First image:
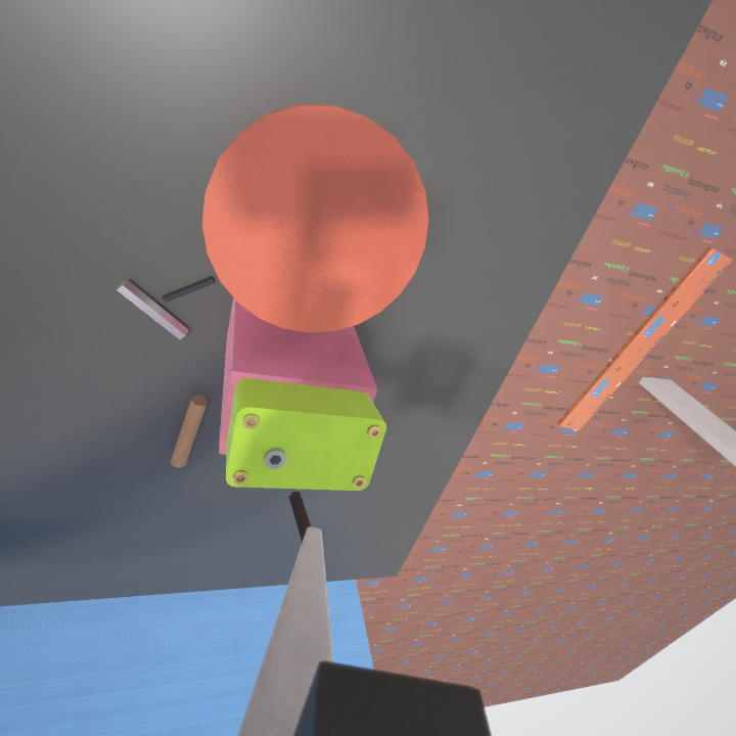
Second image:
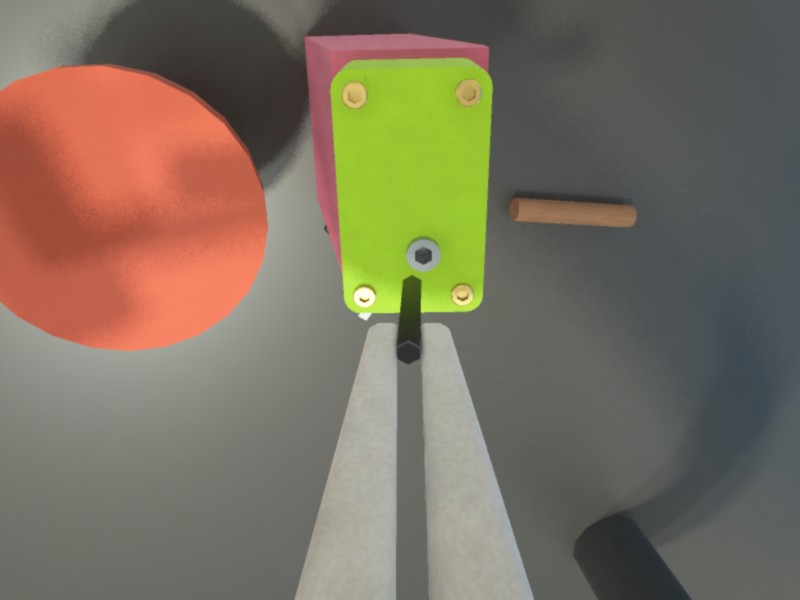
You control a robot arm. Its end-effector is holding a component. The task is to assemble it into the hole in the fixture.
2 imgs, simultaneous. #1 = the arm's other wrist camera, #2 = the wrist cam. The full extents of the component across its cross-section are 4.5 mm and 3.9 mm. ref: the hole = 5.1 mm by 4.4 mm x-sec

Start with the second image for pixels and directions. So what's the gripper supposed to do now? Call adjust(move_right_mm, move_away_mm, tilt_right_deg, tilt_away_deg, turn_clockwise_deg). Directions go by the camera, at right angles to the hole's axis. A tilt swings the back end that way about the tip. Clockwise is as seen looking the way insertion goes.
adjust(3.1, 4.0, 2, 3, -1)
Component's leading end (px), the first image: (294, 496)
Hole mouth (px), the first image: (275, 460)
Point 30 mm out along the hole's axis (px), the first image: (283, 512)
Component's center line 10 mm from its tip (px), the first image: (300, 515)
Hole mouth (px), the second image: (423, 255)
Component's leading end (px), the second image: (412, 284)
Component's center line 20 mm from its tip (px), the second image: (409, 324)
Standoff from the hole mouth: 25 mm
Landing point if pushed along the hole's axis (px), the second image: (410, 242)
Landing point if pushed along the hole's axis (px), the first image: (286, 453)
